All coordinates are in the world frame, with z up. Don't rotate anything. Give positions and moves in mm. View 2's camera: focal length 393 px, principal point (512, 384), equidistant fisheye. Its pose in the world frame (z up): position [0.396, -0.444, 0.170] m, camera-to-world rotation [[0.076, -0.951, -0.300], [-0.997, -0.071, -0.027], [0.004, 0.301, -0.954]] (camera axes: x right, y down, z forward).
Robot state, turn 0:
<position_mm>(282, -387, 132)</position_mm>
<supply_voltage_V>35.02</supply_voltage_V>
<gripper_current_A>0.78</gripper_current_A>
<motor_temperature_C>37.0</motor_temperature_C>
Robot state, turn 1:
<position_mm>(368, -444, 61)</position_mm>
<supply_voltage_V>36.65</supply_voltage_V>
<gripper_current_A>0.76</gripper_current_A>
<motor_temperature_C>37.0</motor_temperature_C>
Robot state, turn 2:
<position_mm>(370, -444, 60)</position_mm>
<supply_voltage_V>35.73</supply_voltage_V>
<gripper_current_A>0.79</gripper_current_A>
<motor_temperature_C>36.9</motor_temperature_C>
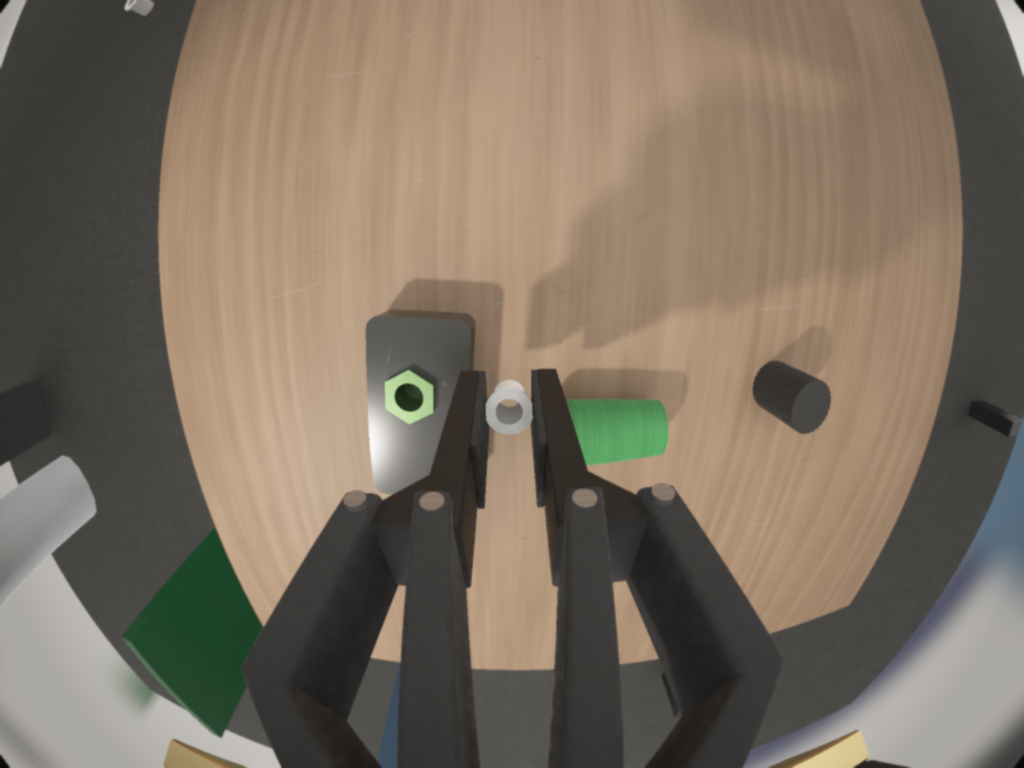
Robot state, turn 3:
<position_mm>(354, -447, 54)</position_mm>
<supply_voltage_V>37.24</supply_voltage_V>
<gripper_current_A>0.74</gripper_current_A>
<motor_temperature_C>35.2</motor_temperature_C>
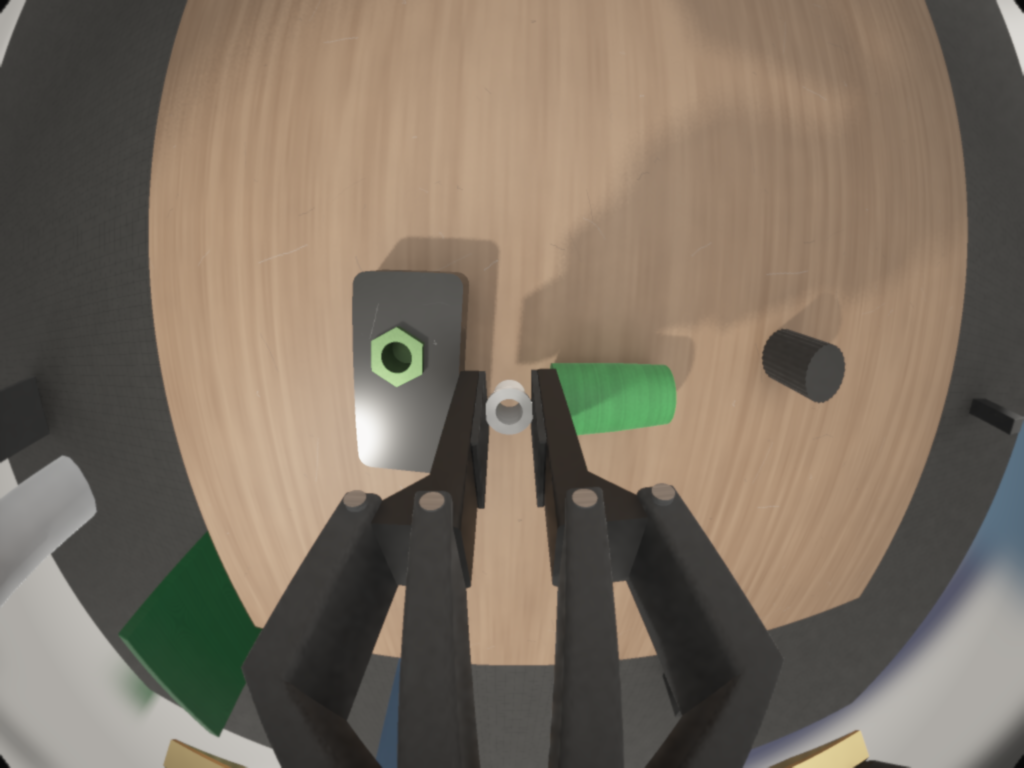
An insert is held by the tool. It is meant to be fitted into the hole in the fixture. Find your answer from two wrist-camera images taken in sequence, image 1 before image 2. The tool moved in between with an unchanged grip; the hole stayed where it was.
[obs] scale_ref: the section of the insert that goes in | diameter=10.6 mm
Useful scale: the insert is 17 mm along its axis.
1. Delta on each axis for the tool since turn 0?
(72, -60, -78)
